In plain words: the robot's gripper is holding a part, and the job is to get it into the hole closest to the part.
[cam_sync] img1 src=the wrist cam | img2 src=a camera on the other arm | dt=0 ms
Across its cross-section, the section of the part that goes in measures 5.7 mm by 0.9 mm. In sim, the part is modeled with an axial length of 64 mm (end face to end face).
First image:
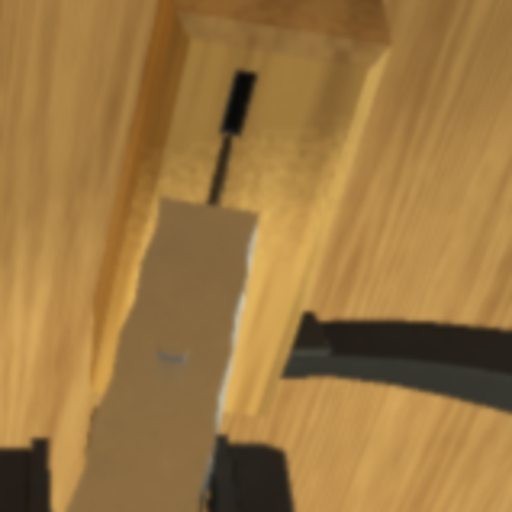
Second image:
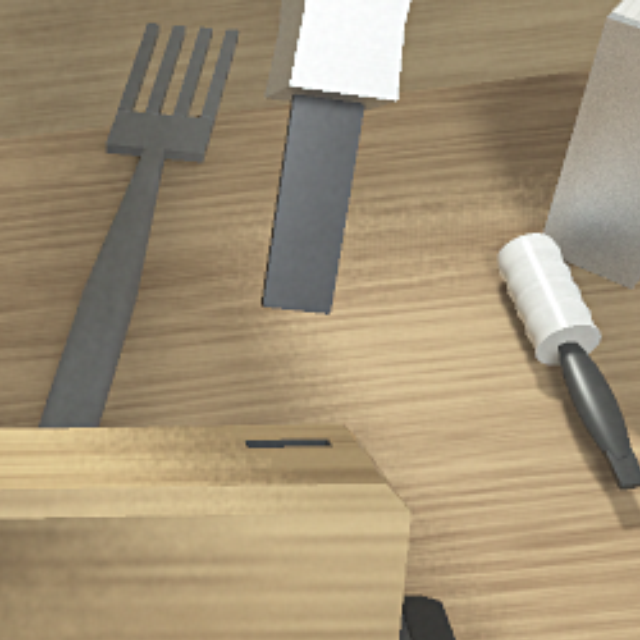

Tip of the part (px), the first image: (224, 164)
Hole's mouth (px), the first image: (238, 103)
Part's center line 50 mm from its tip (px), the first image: (142, 498)
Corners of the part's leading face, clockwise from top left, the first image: (223, 134), (233, 135), (224, 194), (214, 192)
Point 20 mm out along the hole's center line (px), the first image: (245, 234)
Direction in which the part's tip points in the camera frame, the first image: [0.19, -0.58, 0.79]
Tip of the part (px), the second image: (295, 310)
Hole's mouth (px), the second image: (288, 443)
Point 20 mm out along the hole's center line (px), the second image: (302, 192)
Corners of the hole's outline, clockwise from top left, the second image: (248, 441), (325, 439), (328, 445), (250, 446)
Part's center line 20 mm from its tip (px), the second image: (336, 46)
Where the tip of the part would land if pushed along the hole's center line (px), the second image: (288, 437)
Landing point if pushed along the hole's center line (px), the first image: (221, 98)

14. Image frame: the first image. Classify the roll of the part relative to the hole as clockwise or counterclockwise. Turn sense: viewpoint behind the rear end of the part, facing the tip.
Counterclockwise

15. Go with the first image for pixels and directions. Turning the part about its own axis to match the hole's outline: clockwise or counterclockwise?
Clockwise

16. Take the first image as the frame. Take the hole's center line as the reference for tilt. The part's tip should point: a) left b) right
a

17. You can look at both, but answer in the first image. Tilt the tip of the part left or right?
Left

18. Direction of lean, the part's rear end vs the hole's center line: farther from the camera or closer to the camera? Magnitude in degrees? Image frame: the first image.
Closer, 10°

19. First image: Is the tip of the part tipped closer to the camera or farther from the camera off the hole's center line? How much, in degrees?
Farther, 10°

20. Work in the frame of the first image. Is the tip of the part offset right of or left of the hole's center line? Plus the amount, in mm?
Left, 2 mm

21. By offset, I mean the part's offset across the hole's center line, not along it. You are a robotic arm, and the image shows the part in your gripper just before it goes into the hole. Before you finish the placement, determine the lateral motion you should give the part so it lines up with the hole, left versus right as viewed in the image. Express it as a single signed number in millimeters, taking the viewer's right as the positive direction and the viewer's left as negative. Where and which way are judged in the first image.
+2 mm

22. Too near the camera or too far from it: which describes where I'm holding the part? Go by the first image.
Too near the camera.

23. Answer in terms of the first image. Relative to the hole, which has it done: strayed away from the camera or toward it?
toward
